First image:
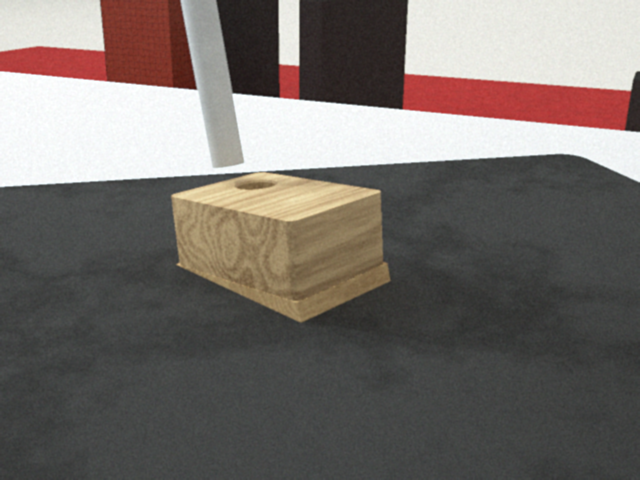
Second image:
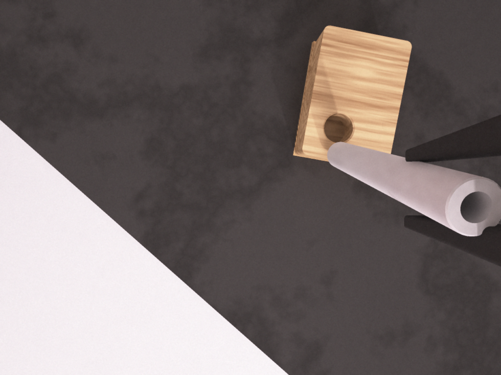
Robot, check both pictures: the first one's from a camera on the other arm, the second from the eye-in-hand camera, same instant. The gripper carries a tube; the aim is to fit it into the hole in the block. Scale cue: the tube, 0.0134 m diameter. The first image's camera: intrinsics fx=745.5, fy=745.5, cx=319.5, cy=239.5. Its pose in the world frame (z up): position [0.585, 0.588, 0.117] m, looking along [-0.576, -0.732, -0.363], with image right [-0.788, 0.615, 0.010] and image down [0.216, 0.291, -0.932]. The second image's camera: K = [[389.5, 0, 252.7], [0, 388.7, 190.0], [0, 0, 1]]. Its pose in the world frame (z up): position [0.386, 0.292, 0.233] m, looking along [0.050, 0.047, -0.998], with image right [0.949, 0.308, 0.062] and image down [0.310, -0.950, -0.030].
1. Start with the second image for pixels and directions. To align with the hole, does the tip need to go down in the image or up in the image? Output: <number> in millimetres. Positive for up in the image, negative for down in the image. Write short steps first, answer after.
Tip at (340, 154), hole at (338, 128)
Gap along the axis ≈ 6.8 mm
Pushed straight in, it lands at (336, 155)
Its miss has a component of 26.0 px down in the image
Scale that way ≈ 1.87 px/mm
Offset = 26.0 / 1.87 = 13.9 mm
=> 13.9
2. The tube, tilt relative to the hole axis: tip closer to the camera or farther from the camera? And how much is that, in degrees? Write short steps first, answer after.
Tip at (340, 154)
50 mm back along its center line: (371, 167)
If it were straight, that would be at (374, 151)
The difference has a component of 5.0 px closer to the camera
At about 2.53 px/mm, that's 5.0 / 2.53 = 2.0 mm
Its rear end leans asin(2.0 / 50) = 2° that way, so its tip points farther from the camera
=> farther, 2°
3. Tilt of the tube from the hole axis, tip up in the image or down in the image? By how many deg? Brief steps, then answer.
Tip at (340, 154)
50 mm back along its center line: (371, 167)
If it were straight, that would be at (374, 151)
The difference has a component of 14.6 px down in the image
At about 2.55 px/mm, that's 14.6 / 2.55 = 5.7 mm
Its rear end leans asin(5.7 / 50) = 7° that way, so its tip points up in the image
=> up, 7°
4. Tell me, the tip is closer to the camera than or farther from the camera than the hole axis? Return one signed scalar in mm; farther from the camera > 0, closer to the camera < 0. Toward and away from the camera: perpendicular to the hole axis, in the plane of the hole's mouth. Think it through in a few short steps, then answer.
The second image: tip at (340, 154), hole at (338, 128)
The first image: tip at (228, 165), hole at (256, 184)
Let g be the gap along the axis, d the offset away from the second image's camera, and s the offset downward in the second image
s ≈ 13.9 mm
In the second image it looks -3.7 mm out along the axis: 0.27 g + 0.96 d - 0.11 s = -3.7
In the first image it looks 8.8 mm out along the axis: 0.98 g - 0.2 d + 0.1 s = 8.8
Solving: g = 6.7 mm, d = -4.1 mm
=> -4.1
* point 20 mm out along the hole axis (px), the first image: (251, 134)
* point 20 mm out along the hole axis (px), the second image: (349, 124)
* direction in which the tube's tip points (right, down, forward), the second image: [-0.03, -0.19, 0.98]
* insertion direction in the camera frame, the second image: [-0.05, -0.07, 1.00]
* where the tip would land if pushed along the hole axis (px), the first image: (230, 181)
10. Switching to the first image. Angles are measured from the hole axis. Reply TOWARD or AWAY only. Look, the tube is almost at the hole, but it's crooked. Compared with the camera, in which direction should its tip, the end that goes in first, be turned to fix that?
AWAY
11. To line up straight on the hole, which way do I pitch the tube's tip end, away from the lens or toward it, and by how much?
Away from the lens, 5°
